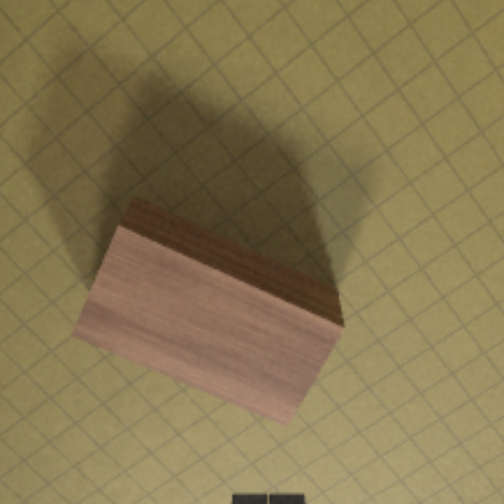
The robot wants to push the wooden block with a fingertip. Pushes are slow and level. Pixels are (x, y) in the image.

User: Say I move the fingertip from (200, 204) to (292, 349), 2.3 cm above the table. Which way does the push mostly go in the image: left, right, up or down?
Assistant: down

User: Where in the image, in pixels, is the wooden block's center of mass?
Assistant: (210, 311)

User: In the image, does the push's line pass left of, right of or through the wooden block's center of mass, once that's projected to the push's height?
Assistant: Right of it

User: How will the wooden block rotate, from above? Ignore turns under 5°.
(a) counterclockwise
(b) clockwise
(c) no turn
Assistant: b
